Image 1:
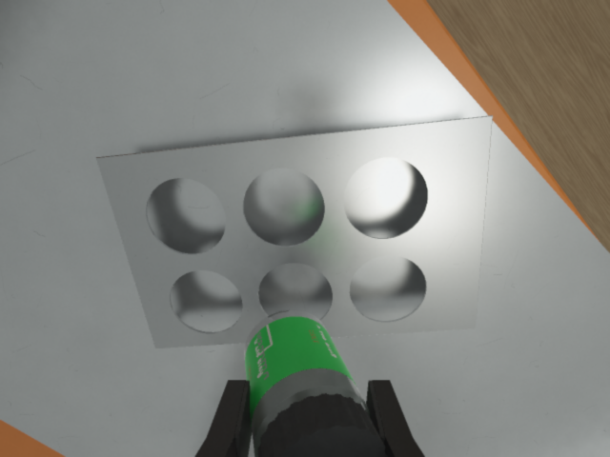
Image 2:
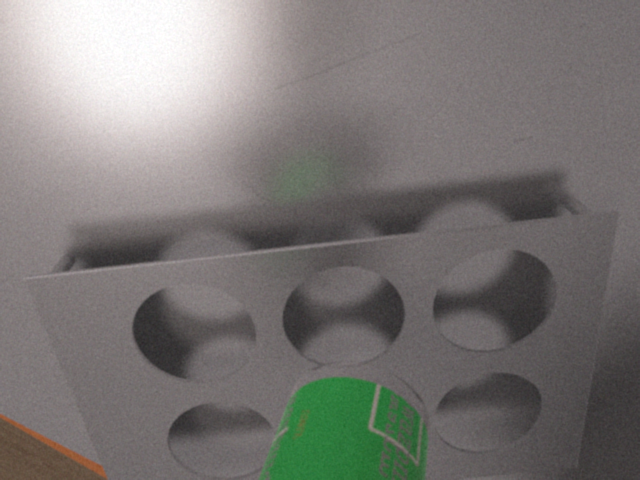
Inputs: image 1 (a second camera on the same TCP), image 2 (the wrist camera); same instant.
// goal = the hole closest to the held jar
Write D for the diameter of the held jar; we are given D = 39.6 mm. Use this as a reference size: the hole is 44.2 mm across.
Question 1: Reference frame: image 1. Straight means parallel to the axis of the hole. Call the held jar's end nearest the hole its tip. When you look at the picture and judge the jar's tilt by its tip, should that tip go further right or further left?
The tip should go further right.
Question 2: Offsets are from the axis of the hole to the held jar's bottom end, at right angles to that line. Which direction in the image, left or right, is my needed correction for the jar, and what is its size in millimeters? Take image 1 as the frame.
Right, 1.1 mm
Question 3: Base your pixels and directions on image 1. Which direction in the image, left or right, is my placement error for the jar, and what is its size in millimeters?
Left, 1.1 mm
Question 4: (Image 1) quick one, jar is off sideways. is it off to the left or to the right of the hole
to the left
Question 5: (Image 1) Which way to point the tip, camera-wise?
Toward the camera.
